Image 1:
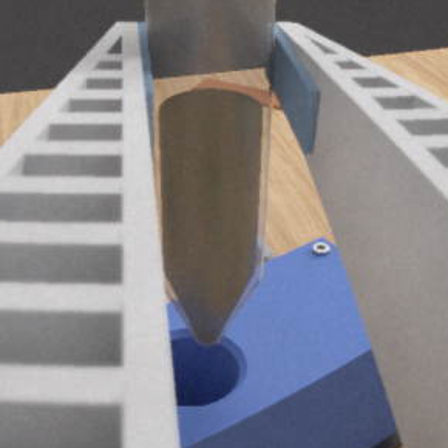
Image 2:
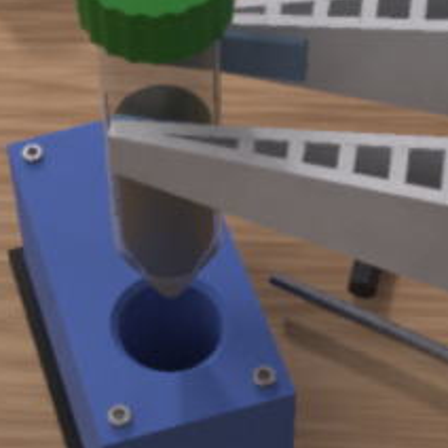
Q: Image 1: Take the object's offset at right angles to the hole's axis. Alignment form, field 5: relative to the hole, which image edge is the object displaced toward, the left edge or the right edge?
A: Right edge
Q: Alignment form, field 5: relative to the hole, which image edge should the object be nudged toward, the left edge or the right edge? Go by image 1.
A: Left edge
